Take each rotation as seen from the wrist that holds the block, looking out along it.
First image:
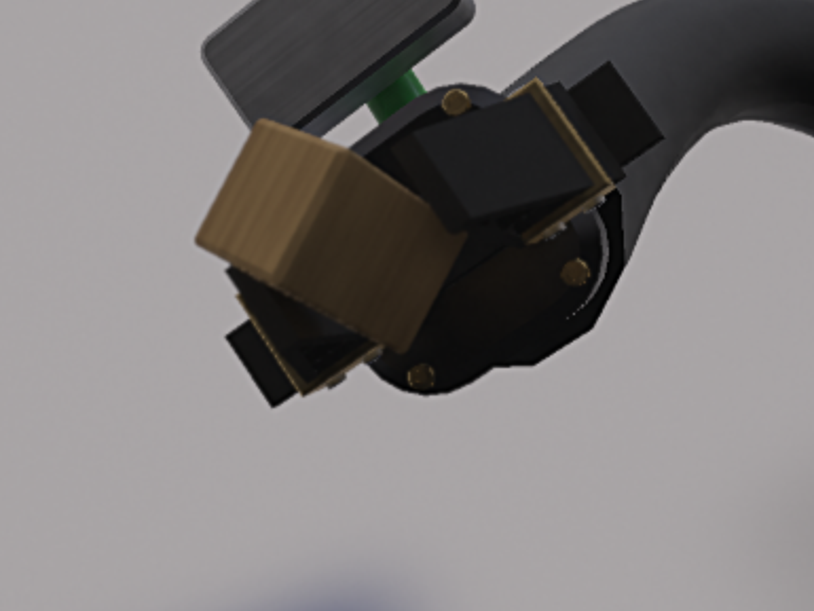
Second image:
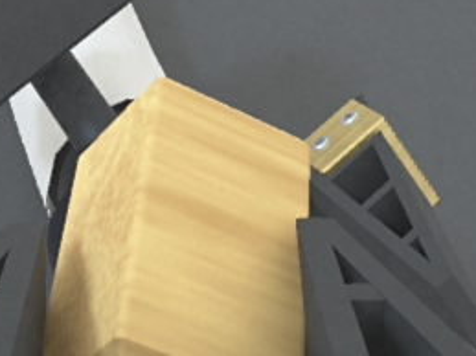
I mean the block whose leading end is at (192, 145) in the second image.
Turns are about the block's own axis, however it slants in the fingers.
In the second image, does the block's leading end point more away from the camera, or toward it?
Away

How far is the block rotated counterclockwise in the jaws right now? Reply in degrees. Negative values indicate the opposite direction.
-30

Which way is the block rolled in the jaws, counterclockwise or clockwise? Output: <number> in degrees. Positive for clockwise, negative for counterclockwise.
30
